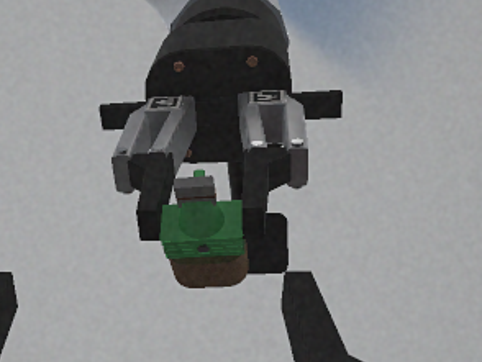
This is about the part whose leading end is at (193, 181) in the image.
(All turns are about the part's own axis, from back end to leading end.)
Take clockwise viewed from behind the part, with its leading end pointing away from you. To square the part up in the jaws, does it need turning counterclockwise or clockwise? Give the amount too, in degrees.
counterclockwise, 2.0°
